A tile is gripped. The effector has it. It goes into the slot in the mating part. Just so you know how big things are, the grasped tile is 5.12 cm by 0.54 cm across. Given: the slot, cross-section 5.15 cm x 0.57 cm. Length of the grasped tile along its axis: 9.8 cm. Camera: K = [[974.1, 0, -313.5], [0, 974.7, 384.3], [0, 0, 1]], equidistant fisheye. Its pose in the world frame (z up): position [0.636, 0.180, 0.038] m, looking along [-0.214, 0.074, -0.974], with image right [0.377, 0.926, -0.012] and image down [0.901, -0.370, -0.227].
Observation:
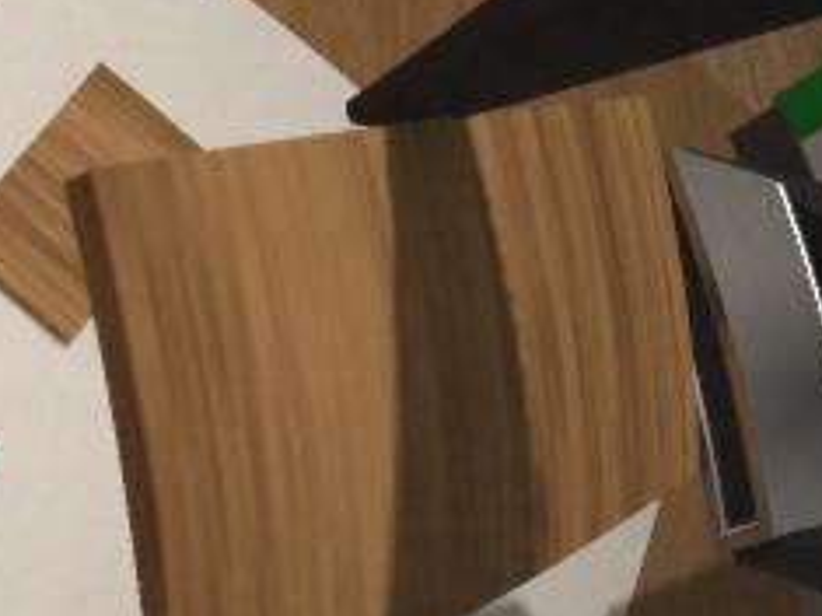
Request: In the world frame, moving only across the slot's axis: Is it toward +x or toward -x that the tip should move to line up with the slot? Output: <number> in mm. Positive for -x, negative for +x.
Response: -7.2

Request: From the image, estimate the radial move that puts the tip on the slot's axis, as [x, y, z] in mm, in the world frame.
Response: [7.2, -3.0, -0.6]

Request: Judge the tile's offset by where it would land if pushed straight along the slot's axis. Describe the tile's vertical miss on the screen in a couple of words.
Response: Too far up

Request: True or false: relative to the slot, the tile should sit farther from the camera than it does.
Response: False

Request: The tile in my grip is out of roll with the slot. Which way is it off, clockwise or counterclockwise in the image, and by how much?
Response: Clockwise, by 19°.

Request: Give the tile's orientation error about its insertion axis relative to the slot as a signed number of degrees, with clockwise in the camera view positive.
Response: 19°

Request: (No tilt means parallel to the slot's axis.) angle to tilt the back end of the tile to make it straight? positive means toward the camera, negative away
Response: -6°

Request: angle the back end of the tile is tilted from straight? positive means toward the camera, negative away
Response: +6°

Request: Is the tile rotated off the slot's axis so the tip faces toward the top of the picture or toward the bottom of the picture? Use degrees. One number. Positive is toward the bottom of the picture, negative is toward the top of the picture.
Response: -12

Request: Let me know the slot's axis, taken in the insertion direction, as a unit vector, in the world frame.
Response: [0.39, 0.92, 0.00]

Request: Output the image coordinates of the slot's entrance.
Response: (702, 343)

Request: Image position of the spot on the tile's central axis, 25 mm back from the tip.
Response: (589, 317)

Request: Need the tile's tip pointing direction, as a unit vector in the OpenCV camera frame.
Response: [0.97, -0.21, 0.07]

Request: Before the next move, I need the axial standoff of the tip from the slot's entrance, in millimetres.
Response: 7.5

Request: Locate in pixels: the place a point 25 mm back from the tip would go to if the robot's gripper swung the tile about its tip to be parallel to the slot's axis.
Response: (572, 273)

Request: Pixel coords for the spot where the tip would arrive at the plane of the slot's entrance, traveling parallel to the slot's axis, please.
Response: (694, 288)

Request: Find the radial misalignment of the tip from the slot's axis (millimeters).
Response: 7.8
